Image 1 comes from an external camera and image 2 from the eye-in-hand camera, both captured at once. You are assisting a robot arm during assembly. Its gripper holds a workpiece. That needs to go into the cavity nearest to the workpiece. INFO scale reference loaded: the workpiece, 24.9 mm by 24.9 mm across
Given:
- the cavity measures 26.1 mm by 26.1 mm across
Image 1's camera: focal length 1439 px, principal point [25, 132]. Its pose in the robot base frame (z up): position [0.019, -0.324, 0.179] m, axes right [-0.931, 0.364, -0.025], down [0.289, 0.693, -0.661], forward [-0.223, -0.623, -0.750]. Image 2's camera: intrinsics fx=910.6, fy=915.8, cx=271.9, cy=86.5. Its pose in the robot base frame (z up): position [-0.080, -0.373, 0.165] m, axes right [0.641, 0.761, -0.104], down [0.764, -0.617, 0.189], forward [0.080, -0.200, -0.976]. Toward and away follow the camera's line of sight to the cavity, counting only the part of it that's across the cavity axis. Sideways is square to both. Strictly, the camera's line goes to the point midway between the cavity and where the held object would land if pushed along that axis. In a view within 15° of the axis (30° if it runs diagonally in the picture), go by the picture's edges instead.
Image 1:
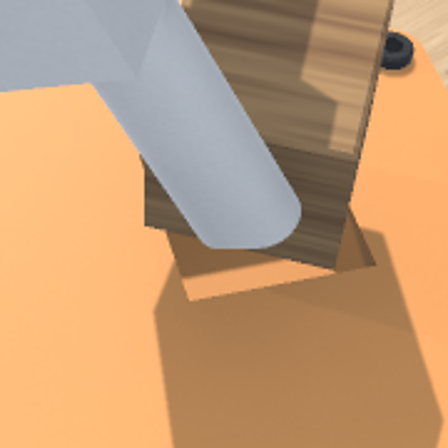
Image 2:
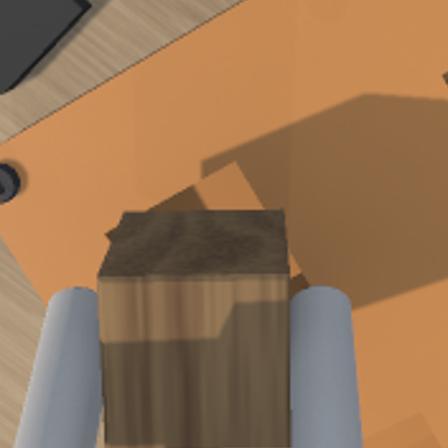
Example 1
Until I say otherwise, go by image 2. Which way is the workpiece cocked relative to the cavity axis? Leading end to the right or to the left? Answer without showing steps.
Left
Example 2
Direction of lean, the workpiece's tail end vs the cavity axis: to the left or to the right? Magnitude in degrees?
Right, 7°
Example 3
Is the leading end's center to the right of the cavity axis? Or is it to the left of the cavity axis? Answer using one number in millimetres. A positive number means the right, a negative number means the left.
1
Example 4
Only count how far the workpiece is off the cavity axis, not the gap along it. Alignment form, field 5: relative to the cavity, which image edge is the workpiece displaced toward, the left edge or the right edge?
Right edge
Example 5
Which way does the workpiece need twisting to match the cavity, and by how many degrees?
Counterclockwise, 30°
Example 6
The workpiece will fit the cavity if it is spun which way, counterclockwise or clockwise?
counterclockwise
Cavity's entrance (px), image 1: [253, 208]
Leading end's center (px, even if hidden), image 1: [259, 172]
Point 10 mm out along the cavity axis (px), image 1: [260, 161]
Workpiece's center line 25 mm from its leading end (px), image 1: [271, 59]
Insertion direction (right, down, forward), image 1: [0.03, 0.66, 0.75]
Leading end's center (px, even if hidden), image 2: [205, 284]
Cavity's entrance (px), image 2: [209, 263]
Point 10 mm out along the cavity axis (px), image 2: [198, 287]
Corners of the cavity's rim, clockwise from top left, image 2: [104, 233], [235, 161], [314, 293], [184, 360]
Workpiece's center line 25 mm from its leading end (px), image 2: [196, 362]
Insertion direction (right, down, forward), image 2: [0.10, -0.19, 0.98]
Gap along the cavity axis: 9 mm
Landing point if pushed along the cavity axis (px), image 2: [215, 262]
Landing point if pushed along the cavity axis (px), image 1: [253, 214]
